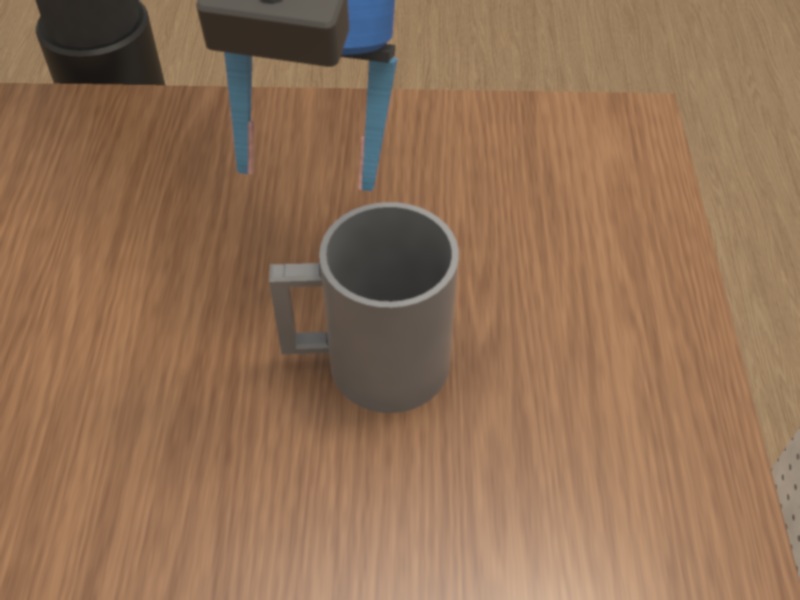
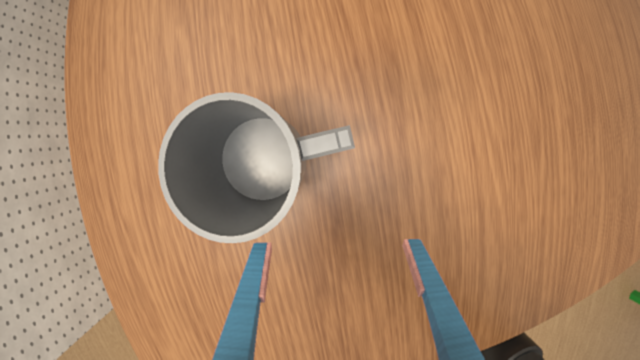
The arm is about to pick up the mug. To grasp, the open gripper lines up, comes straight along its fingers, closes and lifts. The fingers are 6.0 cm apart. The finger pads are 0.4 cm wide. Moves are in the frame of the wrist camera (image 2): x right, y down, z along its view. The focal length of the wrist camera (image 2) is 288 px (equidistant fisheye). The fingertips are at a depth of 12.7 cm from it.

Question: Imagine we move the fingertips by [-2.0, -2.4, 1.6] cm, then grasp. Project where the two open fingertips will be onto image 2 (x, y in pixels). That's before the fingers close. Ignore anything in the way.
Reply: [237, 191] and [355, 190]

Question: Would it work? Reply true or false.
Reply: true
